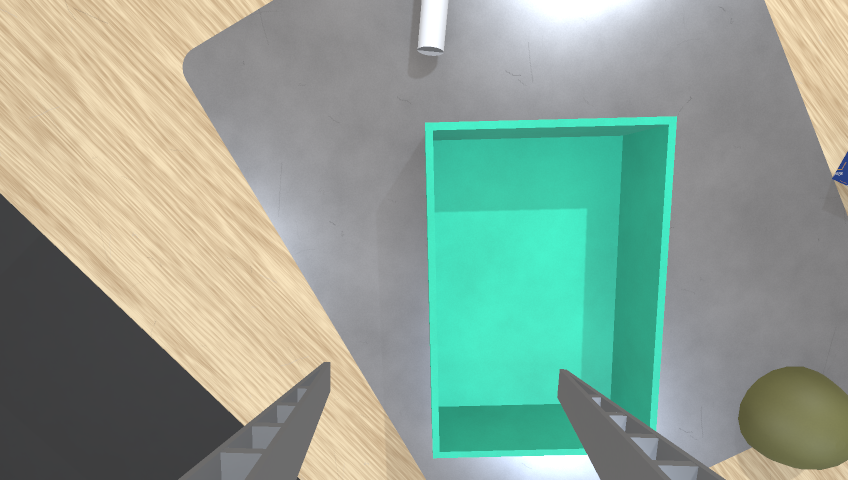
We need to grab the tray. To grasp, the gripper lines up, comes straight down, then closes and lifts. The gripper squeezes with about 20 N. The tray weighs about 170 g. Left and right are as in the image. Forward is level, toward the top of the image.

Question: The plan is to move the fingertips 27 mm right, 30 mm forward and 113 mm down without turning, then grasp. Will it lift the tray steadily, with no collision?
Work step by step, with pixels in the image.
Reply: Open fingertips: (412, 245) and (541, 249)
Their height above the table: 12 mm
Way in: clear.
The fingers overlap it by 37 mm from their tips.
Width at the pads: 4 mm
Once gripped, the pads press on it head-on.
Weight: about 170 g
Center of mass: (530, 283), 68 mm horizontally from the middle of where it's gripped
The pads can hold that.
Answer: Yes

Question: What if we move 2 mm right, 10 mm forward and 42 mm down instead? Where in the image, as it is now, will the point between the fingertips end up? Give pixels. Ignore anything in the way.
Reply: (443, 314)

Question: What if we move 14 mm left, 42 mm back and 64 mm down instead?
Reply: (412, 393)

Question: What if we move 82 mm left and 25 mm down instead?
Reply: (249, 350)

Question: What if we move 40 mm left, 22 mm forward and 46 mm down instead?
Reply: (354, 287)

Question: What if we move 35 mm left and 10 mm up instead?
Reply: (344, 395)

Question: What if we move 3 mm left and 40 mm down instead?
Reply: (434, 337)

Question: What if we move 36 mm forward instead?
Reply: (445, 283)

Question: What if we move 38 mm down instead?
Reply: (440, 338)
